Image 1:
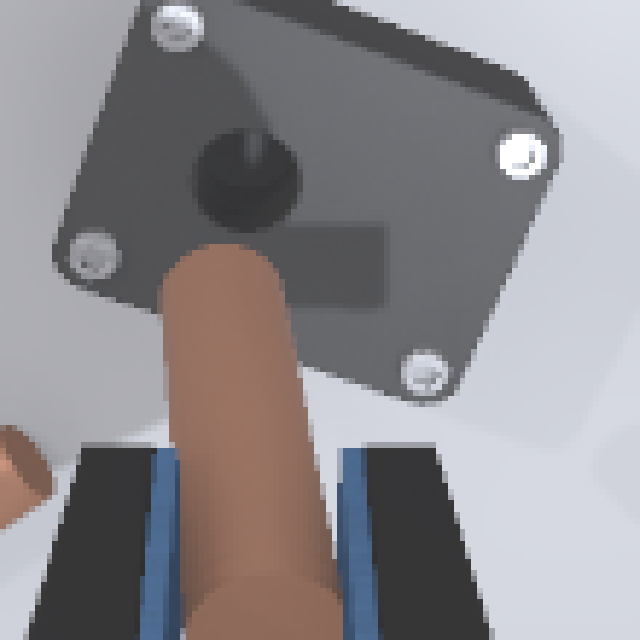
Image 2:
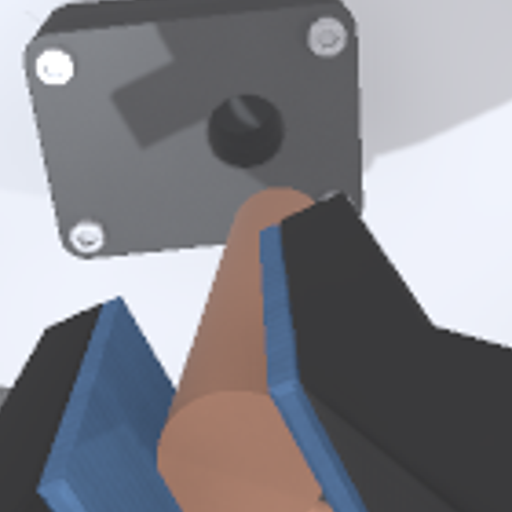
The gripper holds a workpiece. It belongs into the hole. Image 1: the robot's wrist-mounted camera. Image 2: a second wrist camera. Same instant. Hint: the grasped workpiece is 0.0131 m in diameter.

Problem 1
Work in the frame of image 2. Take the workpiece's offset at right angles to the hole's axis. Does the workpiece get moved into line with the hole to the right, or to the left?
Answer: left
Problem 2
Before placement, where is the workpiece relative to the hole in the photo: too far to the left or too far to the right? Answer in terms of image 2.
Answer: It's too far to the right.
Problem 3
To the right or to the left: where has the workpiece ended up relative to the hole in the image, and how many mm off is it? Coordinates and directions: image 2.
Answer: To the right, 2.3 mm
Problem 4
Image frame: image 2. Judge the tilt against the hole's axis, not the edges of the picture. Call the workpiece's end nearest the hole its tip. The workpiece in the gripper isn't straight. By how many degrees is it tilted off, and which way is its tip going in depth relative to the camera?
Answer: 7.7°, tip away from the camera
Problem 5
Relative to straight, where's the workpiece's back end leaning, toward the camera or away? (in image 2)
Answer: It's leaning toward the camera.
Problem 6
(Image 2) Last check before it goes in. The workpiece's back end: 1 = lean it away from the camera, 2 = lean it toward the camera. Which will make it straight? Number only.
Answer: 1
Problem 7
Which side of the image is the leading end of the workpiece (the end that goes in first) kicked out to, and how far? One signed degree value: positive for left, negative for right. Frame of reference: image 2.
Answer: -7.1°
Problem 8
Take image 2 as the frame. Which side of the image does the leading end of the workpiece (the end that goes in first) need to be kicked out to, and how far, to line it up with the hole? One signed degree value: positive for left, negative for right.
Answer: 7.1°
